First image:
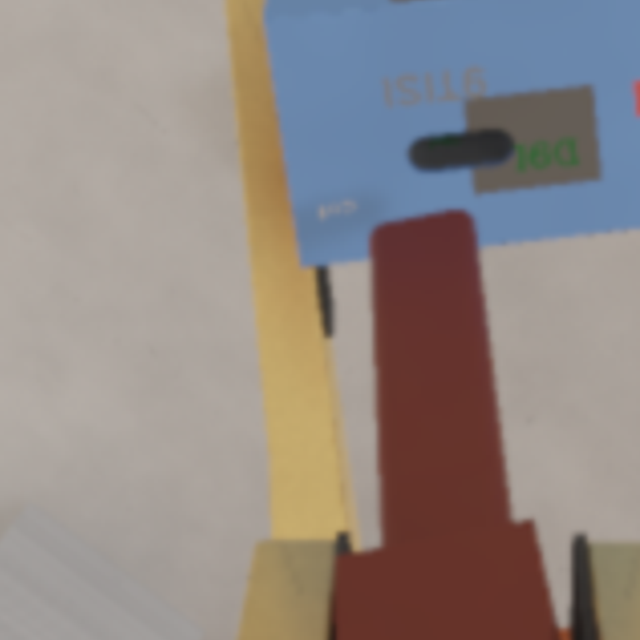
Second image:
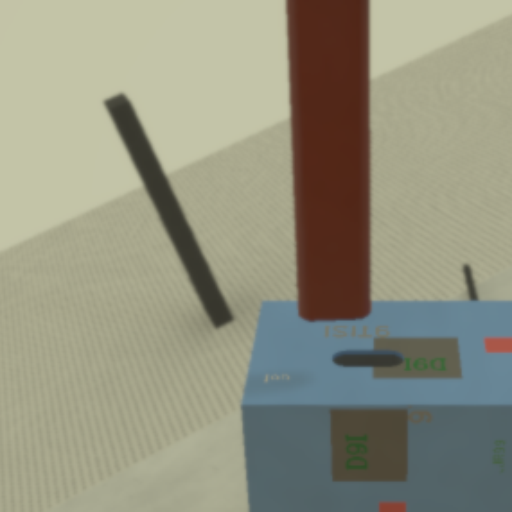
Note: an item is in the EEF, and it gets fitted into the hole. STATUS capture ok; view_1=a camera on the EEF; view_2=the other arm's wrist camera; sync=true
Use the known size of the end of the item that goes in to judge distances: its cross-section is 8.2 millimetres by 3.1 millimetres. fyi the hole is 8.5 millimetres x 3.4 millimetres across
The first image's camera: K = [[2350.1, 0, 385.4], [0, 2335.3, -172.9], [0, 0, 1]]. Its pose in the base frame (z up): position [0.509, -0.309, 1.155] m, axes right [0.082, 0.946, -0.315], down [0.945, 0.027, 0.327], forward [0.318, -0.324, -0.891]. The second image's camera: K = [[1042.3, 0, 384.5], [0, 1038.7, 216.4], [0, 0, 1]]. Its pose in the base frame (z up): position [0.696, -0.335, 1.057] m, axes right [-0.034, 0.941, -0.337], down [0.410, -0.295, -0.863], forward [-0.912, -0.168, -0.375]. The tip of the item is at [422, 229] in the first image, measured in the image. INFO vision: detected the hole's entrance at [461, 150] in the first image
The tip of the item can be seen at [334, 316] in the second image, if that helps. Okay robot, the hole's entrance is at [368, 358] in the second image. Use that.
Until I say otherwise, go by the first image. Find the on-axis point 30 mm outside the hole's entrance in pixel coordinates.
[487, 368]

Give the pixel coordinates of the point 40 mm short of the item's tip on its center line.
[448, 554]

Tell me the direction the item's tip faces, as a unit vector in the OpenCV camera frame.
[-0.03, -0.33, 0.94]

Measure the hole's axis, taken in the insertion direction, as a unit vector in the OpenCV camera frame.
[-0.03, -0.36, 0.93]

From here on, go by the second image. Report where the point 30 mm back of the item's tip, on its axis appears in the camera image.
[329, 58]

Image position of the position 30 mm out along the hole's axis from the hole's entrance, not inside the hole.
[366, 120]

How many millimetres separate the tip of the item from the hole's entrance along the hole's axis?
7.3 mm

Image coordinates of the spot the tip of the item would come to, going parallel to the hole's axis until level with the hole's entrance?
[336, 369]

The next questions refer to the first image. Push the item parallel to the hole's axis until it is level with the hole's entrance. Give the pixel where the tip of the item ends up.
[418, 182]

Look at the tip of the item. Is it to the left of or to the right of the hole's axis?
Left

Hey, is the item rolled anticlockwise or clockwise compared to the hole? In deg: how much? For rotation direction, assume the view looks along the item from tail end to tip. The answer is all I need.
Anticlockwise, 5°

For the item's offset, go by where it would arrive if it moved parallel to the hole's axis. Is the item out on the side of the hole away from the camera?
Yes

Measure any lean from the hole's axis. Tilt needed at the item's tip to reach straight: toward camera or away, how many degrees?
Toward, 2°

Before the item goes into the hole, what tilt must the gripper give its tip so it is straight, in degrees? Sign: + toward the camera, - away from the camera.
+2°

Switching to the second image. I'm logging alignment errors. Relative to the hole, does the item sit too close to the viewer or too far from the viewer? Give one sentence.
It sits too close to the viewer.

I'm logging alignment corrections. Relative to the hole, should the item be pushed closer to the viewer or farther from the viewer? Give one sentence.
It should be pushed farther from the viewer.
